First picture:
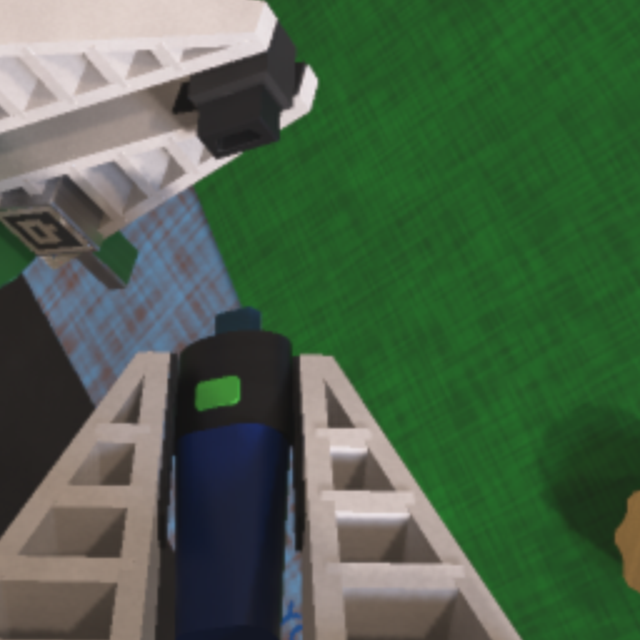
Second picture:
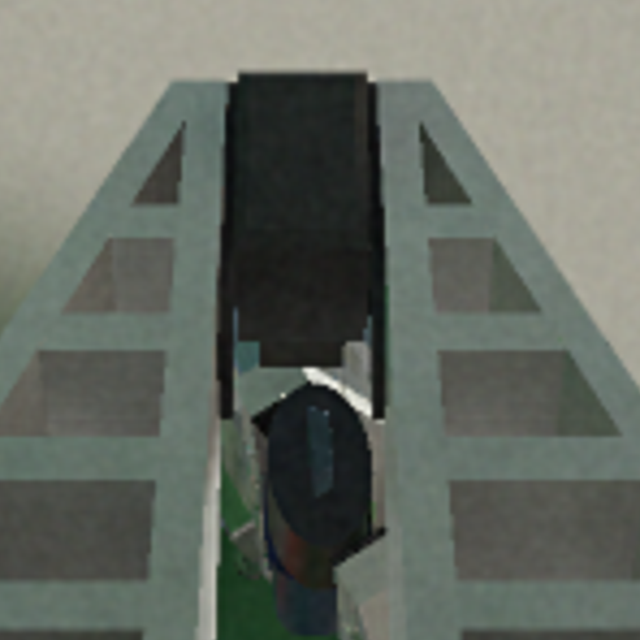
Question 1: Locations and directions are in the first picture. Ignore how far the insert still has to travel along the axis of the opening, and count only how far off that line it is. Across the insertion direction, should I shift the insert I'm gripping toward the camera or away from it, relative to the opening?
I should shift it away from the camera.
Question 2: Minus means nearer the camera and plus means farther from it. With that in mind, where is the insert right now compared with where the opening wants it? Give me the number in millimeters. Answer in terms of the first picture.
-3.2 mm
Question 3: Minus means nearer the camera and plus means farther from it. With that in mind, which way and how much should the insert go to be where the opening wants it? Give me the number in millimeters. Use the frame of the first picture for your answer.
+3.2 mm
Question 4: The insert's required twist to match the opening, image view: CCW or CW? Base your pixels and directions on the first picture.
CCW
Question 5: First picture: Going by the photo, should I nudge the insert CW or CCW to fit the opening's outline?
Nudge it 5° CCW.
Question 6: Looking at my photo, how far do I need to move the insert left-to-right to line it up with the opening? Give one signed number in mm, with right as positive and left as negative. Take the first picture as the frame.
-1.8 mm
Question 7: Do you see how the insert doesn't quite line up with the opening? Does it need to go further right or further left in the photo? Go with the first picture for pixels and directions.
It needs to go further left.
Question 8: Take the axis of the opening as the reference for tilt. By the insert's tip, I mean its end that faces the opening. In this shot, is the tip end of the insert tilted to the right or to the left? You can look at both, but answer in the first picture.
It's tilted to the left.
